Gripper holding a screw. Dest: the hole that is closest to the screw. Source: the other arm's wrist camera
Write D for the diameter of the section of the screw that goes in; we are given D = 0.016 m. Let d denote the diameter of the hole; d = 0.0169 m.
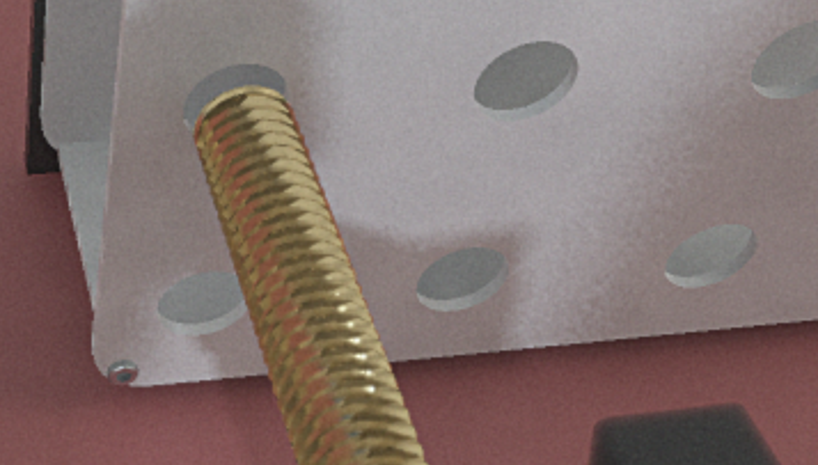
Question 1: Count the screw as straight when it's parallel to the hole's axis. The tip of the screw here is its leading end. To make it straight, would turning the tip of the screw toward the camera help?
Yes
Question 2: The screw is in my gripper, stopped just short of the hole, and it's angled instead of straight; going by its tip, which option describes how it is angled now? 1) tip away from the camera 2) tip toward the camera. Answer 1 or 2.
1
